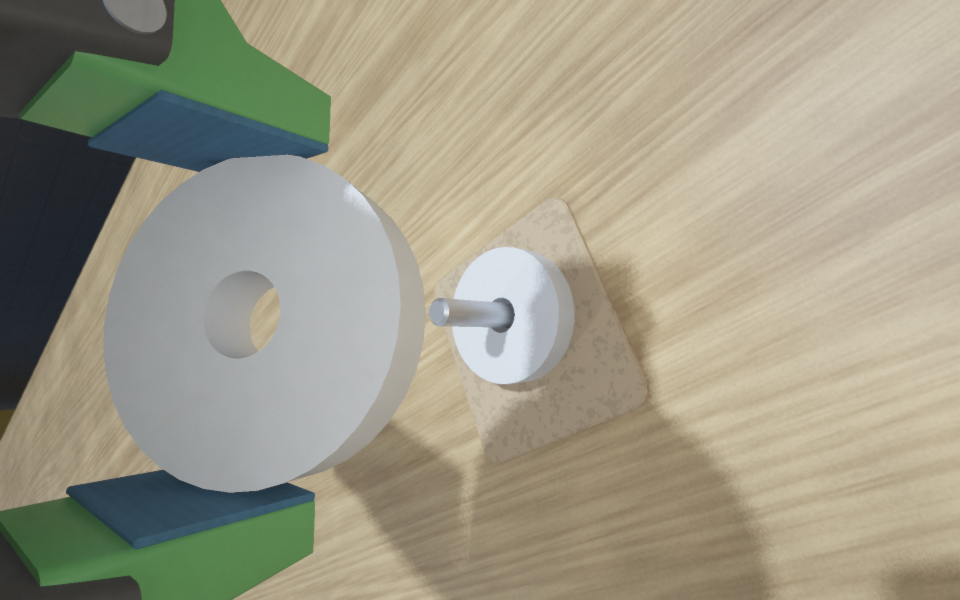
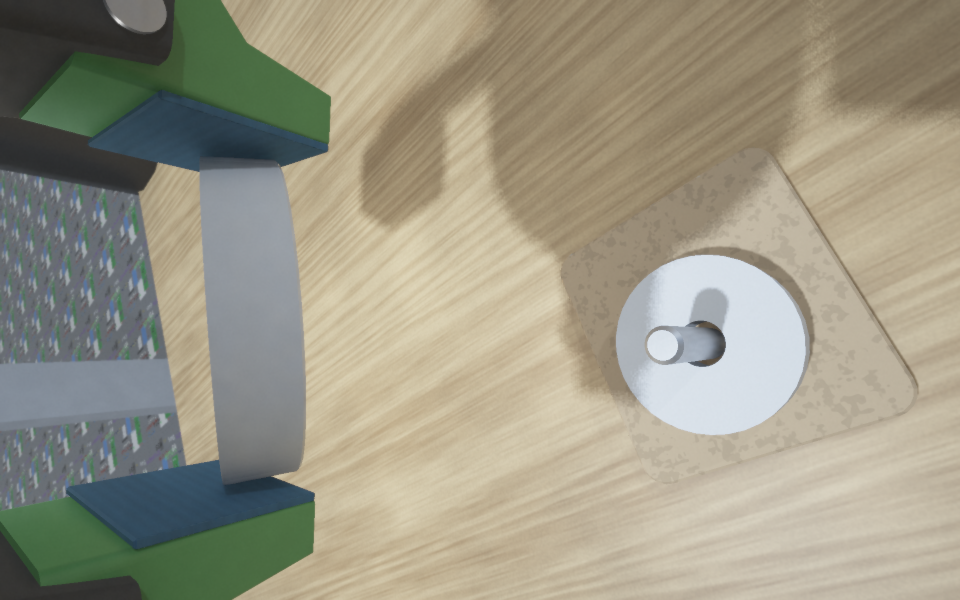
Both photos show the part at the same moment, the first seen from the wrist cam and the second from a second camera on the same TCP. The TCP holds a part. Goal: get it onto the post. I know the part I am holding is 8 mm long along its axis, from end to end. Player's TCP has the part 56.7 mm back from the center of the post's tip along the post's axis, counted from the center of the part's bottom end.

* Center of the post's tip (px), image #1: (436, 311)
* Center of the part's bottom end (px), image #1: (283, 322)
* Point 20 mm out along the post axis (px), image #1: (371, 308)
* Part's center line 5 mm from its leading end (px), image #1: (259, 317)
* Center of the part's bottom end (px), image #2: (284, 315)
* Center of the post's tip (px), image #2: (662, 345)
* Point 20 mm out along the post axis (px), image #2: (618, 347)
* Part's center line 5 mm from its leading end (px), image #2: (241, 318)
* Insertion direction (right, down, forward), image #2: [0.61, 0.05, 0.79]
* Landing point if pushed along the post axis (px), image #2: (521, 323)
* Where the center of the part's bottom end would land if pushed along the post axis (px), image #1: (535, 328)

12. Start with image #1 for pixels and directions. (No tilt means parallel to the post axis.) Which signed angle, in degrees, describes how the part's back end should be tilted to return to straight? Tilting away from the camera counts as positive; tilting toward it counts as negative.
+26.9°

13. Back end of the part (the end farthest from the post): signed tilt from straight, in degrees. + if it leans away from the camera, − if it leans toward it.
-26.9°

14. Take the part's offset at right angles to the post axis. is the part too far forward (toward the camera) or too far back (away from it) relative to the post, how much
too far forward, 30.4 mm

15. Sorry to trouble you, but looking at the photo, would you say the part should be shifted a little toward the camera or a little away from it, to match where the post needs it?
away

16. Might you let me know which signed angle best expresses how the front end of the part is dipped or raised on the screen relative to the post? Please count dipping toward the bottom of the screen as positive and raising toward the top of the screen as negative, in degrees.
+6.7°

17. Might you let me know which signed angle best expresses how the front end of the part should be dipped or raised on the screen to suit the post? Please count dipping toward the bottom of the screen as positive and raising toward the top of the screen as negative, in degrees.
-6.7°

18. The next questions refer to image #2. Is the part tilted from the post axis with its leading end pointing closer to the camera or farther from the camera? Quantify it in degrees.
Closer, 27.1°

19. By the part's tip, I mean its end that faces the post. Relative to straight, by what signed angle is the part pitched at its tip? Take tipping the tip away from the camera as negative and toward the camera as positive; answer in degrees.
+27.1°
